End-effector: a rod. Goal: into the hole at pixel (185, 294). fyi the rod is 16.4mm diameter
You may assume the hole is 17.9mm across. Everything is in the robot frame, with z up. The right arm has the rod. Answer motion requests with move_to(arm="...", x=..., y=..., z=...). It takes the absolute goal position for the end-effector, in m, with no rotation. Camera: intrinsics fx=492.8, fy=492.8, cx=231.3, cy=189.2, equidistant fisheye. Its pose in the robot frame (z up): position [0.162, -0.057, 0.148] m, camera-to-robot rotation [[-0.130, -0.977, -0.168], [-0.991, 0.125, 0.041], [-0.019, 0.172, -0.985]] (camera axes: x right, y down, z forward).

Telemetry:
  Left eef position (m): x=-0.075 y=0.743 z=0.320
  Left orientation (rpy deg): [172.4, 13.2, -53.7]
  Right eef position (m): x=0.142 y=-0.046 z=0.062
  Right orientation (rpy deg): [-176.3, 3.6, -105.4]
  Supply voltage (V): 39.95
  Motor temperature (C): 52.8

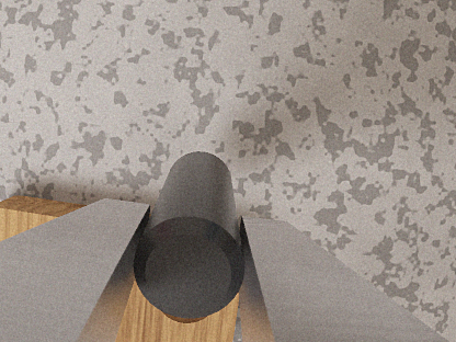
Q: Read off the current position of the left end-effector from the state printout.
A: x=-0.075 y=0.743 z=0.320
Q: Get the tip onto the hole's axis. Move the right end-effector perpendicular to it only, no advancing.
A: move_to(arm="right", x=0.110, y=-0.037, z=0.062)
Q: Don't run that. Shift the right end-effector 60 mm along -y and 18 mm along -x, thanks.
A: move_to(arm="right", x=0.124, y=-0.106, z=0.062)
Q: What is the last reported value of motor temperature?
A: 52.8 C
